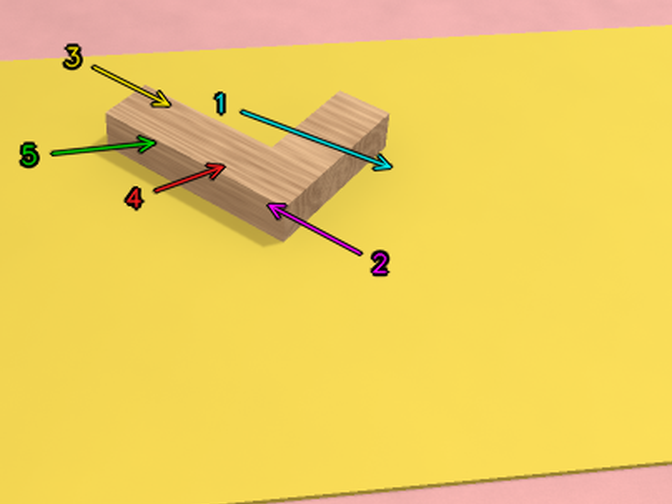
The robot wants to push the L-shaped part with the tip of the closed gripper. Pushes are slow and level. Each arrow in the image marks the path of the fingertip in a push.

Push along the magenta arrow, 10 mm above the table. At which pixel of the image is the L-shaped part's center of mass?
(252, 155)

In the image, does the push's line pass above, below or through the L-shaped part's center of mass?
Below it

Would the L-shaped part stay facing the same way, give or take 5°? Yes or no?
No
